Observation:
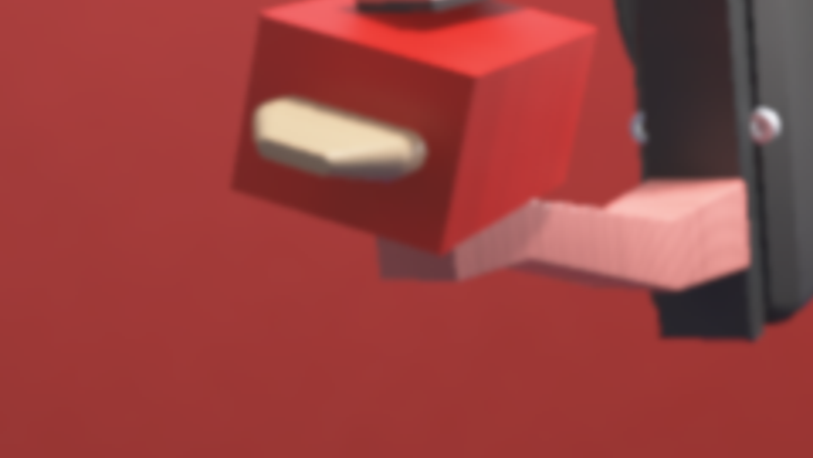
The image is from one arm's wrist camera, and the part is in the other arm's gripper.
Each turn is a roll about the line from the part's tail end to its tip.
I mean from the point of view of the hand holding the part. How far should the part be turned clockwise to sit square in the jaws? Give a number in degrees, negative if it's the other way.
+17

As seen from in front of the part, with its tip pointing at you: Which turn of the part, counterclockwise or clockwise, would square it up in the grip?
Counterclockwise

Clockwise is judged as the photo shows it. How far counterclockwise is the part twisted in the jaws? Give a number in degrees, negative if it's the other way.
-17
